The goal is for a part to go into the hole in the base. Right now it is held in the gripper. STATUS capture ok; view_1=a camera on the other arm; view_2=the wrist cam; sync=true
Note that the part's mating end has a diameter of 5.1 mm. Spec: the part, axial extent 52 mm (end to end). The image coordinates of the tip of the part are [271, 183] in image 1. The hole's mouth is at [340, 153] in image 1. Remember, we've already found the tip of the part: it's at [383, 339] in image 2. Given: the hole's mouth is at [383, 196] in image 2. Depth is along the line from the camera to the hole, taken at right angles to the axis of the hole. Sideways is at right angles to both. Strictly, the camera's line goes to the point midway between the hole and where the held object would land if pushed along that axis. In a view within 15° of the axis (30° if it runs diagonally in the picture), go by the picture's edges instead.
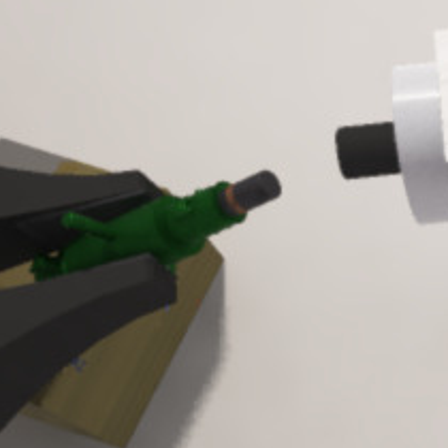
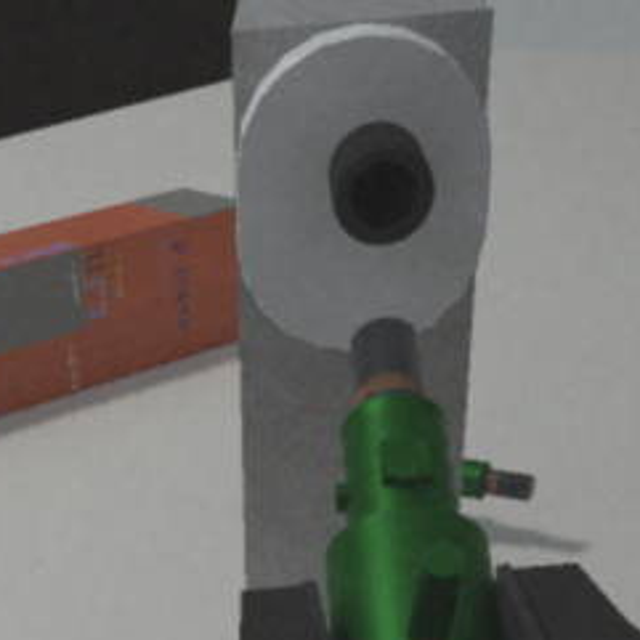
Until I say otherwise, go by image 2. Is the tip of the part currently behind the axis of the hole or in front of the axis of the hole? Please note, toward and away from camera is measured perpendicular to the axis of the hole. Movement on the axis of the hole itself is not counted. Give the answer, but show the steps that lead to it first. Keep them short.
Image 2: tip at [383, 339], hole at [383, 196]
Image 1: tip at [271, 183], hole at [340, 153]
Let g be the gap along the axis, d the offset away from image 2's camera, and s the offset to the right in image 2
s ≈ -2.6 mm
In image 2 it looks 10.2 mm out along the axis: 0.24 g + 0.97 d + 0.04 s = 10.2
In image 1 it looks 11.7 mm out along the axis: 0.99 g - 0.11 d + 0.12 s = 11.7
Solving: g = 13.0 mm, d = 7.4 mm
=> behind
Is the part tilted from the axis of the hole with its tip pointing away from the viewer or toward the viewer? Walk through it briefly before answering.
If it were straight, the part would be seen about 19° from end-on
It's seen about 47° from end-on
Its tail end leans 47 - 19 = 28° away from the viewer, so its tip points toward the viewer
=> toward
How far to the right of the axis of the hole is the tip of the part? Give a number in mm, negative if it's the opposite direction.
-2.6
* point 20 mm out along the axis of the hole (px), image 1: [210, 167]
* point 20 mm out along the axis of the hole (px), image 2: [402, 263]
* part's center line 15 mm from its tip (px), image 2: [399, 493]
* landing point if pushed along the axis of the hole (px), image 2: [373, 290]
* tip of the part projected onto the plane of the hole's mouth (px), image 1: [351, 174]
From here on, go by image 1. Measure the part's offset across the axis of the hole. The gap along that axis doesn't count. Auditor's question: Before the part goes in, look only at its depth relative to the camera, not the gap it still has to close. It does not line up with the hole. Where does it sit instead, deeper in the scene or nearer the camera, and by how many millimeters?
Deeper in the scene, 7.1 mm
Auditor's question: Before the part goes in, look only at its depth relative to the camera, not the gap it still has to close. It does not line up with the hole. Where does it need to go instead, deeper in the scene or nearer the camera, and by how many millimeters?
Nearer the camera, 7.1 mm
